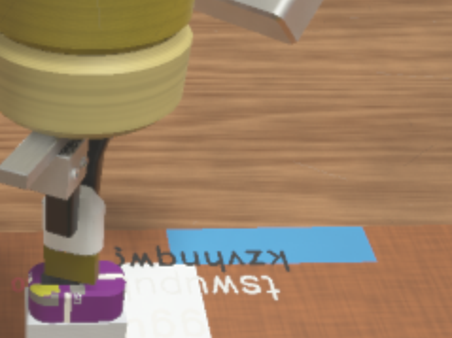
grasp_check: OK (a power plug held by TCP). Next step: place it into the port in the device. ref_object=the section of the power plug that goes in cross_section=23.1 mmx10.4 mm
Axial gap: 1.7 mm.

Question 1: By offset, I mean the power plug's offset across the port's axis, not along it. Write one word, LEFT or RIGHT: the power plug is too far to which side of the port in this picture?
RIGHT
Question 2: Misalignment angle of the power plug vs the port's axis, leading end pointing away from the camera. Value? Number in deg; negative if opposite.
-1
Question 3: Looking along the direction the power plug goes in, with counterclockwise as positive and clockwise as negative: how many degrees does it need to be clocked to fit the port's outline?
24°
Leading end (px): (73, 273)
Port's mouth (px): (67, 276)
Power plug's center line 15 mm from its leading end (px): (73, 246)
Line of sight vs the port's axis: 49 degrees
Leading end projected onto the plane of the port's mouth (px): (72, 276)
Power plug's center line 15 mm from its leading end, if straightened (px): (74, 246)
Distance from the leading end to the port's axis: 2 mm
